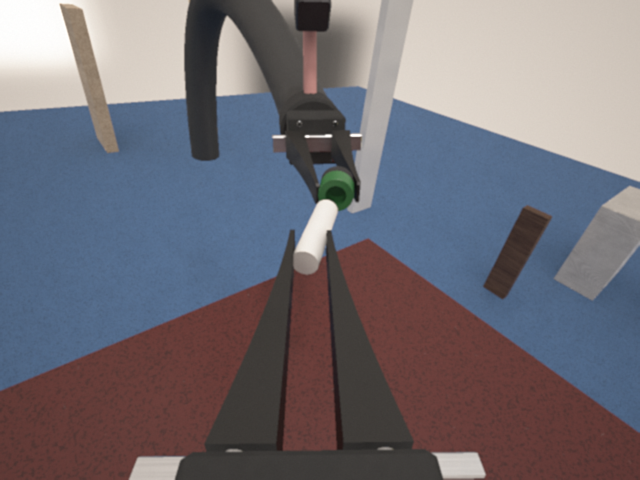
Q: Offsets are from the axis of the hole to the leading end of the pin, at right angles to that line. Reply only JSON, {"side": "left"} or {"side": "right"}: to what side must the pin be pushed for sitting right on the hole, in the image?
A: {"side": "right"}
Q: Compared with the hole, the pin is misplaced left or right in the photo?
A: Left
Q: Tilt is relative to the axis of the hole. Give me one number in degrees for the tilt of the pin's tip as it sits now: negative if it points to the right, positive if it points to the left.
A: -7°
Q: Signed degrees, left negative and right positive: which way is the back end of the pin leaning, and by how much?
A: -7°
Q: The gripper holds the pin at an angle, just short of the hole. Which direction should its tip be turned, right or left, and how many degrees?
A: Left, 7 degrees
